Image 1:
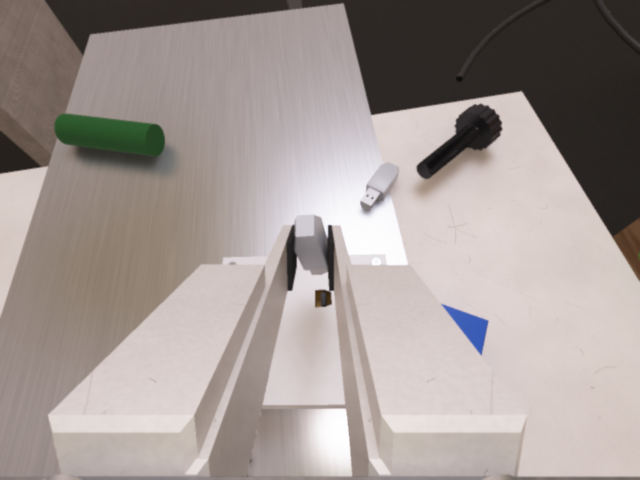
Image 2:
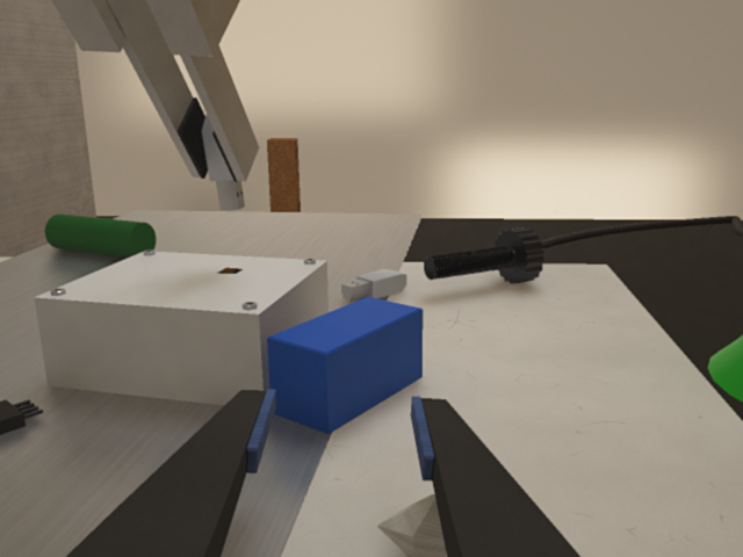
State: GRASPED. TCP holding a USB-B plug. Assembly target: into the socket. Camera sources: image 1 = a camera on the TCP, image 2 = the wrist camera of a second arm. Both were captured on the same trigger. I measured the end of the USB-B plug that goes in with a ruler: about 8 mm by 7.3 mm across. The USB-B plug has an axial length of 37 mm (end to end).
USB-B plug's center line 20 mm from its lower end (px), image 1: [312, 246]
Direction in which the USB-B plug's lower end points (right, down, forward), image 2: [0.10, 0.96, 0.27]
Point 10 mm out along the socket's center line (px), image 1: [322, 291]
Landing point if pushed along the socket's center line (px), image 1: [323, 285]

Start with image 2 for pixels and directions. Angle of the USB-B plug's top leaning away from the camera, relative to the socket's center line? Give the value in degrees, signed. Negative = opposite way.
+1
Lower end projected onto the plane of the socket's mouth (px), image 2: [237, 266]
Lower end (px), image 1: [320, 266]

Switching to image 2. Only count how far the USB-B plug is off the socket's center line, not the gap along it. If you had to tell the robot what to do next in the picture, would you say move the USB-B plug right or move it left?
I'd say move it left.
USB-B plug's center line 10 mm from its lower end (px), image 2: [229, 183]
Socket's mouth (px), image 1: [323, 298]
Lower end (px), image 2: [233, 208]

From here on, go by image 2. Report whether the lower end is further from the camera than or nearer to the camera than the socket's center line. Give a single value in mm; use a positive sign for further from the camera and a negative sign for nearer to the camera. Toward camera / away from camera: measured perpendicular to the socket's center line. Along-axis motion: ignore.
+5.9

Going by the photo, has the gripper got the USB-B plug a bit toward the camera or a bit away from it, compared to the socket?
A bit away from the camera, 5.9 mm.
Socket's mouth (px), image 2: [230, 270]
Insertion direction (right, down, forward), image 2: [0.01, 0.96, 0.27]
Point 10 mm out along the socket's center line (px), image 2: [228, 246]

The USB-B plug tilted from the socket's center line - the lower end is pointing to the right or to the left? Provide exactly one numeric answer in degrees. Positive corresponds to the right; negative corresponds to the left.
+5

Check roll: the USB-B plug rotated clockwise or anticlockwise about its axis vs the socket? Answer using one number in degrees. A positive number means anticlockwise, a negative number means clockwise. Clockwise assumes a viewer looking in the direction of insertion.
0
